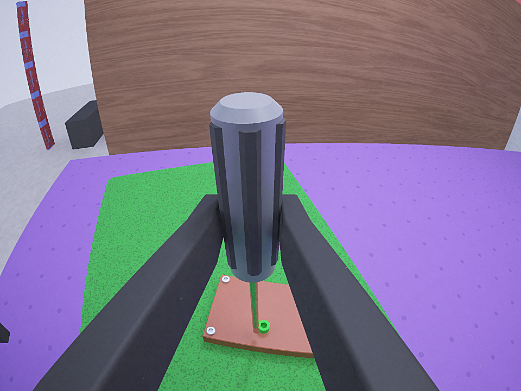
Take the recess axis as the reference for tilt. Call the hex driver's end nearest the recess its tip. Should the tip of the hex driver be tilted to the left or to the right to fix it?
The tip should be tilted to the left.
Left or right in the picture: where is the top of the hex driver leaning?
Left
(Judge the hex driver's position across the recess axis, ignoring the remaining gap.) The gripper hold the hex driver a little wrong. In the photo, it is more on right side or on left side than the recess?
Left side
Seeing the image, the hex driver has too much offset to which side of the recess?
The left
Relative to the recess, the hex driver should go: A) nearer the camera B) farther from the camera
B
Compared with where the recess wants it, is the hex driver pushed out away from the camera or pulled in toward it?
Pulled in
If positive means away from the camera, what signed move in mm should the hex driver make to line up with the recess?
+6.7 mm
